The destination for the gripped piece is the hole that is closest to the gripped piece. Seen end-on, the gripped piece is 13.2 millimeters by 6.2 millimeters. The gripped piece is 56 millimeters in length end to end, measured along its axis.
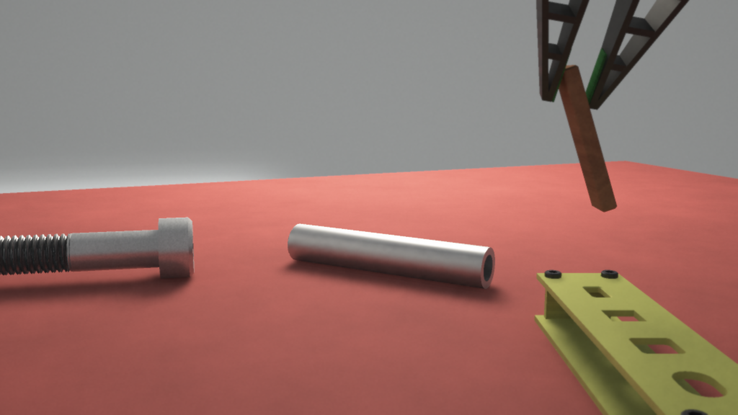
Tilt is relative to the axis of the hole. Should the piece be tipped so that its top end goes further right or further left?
right

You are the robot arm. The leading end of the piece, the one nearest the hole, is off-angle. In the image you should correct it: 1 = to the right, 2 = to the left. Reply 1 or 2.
2

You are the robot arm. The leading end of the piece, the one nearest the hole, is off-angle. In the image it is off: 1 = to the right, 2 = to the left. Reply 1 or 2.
1

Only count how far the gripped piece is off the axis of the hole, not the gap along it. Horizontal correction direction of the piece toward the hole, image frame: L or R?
L

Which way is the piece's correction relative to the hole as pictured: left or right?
Left

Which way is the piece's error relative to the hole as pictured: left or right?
Right

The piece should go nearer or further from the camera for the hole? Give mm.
Nearer, 3.6 mm.

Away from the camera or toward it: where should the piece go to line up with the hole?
Toward it

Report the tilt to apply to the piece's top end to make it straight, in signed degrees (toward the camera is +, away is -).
-7°
